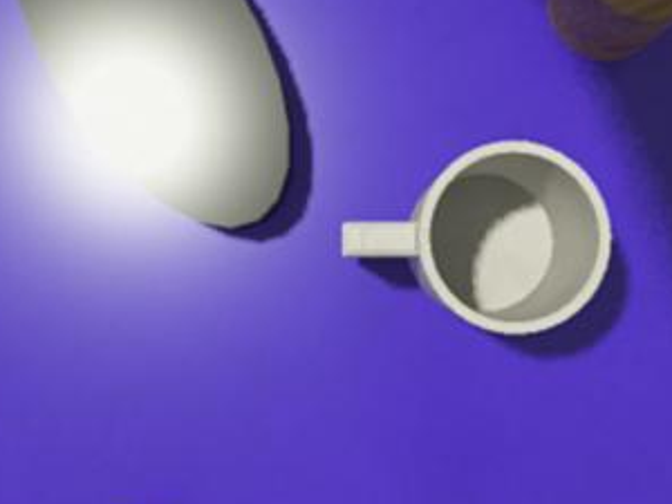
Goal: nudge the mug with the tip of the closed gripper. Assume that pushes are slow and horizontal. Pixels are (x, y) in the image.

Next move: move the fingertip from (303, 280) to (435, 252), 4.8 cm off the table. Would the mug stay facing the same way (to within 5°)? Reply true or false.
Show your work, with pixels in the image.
In the image, it goes mostly right.
The center of mass is at (478, 240).
The push's line passes through the center of mass.
Pushing right, through the center of mass, slides it with almost no turn.
Answer: true
